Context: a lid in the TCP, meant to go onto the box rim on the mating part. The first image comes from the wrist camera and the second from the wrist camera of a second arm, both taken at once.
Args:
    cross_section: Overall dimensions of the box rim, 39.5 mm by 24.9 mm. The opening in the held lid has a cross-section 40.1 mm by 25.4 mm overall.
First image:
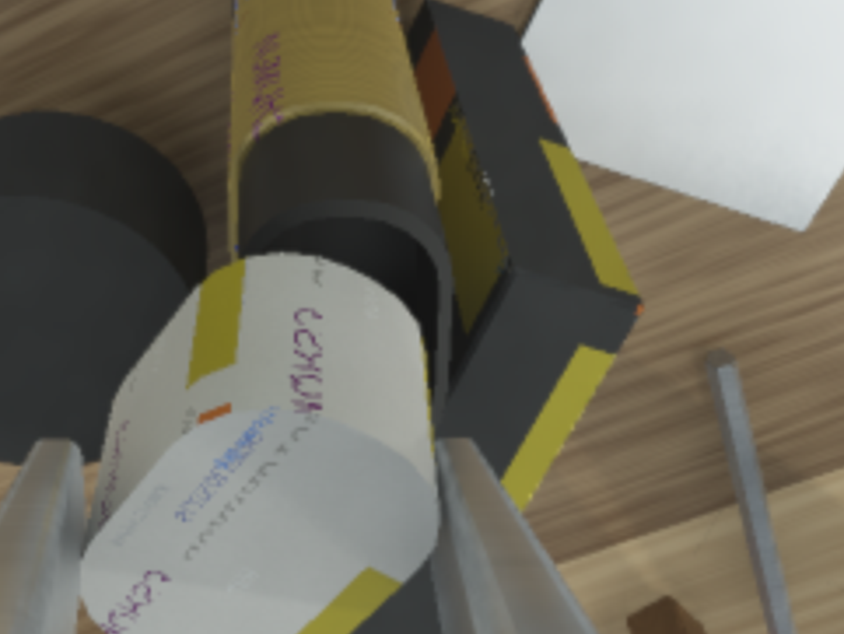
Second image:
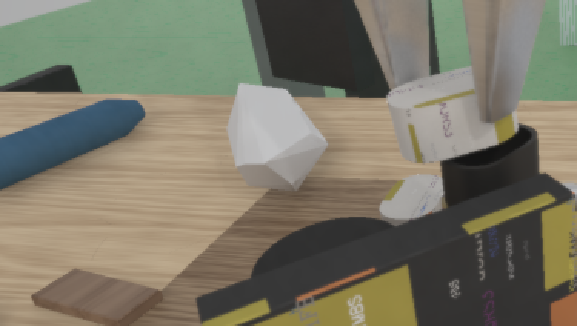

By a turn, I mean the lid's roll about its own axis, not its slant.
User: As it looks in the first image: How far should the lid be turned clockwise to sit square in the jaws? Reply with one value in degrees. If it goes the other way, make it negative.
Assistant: -31
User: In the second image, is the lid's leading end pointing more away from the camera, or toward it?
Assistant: away
